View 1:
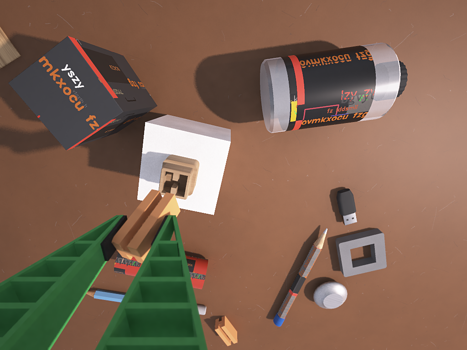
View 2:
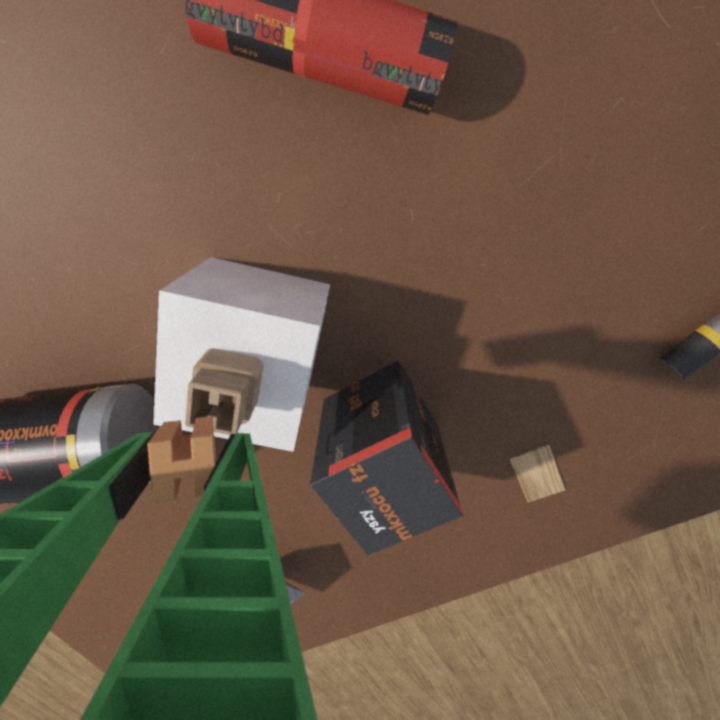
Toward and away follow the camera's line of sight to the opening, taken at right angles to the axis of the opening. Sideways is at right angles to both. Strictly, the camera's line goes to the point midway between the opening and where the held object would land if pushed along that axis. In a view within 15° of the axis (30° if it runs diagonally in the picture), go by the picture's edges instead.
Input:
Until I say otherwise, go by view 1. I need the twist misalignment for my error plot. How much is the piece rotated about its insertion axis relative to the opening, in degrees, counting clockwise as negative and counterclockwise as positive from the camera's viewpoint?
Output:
13°
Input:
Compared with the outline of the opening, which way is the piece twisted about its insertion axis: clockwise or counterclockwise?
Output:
It's twisted counterclockwise.
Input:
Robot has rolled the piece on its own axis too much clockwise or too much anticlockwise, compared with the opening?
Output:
anticlockwise
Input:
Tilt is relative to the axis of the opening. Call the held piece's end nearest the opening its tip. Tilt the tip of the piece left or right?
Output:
Left
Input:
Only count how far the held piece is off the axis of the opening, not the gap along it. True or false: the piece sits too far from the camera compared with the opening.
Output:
True
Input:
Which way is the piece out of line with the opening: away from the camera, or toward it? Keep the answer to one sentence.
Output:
It is out of line away from the camera.
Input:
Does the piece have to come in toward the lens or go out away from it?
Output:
in
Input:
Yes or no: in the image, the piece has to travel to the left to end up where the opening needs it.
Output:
Yes
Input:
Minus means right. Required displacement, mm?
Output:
1 mm
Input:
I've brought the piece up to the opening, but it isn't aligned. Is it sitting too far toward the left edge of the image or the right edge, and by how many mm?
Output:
The right edge, 1 mm
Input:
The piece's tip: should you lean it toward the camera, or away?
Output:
away
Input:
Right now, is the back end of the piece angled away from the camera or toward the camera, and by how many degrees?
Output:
Away from the camera, 30 degrees
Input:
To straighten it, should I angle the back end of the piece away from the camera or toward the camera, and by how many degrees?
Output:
Toward the camera, 30 degrees
